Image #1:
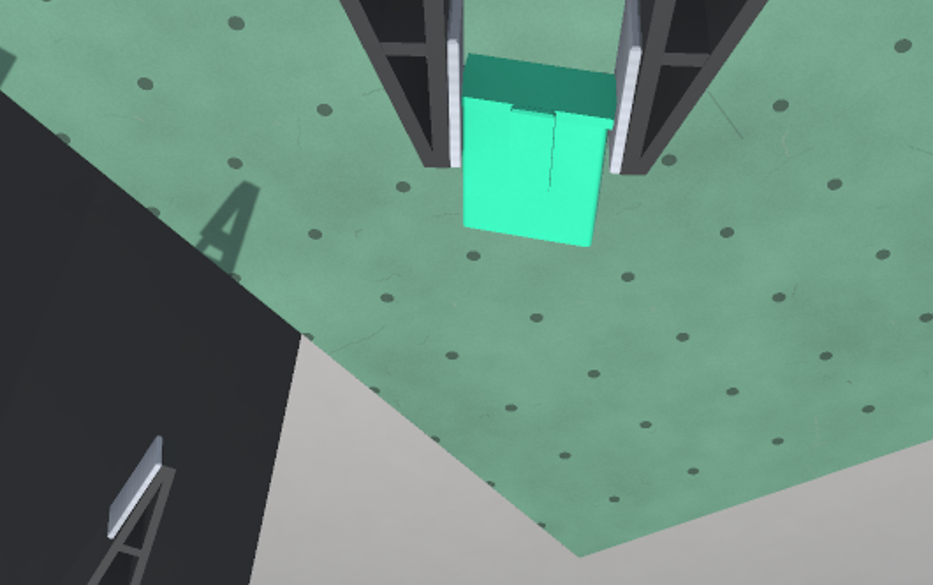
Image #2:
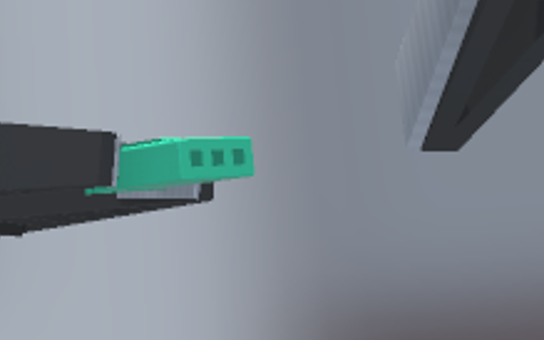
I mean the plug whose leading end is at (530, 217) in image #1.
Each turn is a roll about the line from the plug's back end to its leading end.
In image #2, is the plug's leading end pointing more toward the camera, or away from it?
Toward
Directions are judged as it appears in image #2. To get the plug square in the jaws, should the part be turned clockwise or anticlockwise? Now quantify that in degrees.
Clockwise, 9°
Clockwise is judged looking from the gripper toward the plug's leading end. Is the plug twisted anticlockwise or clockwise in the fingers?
Clockwise
